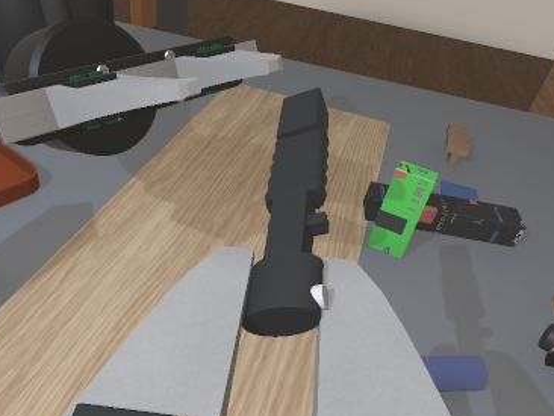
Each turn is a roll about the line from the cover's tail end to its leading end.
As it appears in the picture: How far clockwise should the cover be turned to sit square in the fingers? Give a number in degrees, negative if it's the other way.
24

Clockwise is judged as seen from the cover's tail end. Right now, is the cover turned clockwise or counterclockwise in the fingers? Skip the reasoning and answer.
counterclockwise

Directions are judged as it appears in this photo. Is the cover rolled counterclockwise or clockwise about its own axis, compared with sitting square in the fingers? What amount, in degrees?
counterclockwise, 24 degrees

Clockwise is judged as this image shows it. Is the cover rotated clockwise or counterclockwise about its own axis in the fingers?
counterclockwise
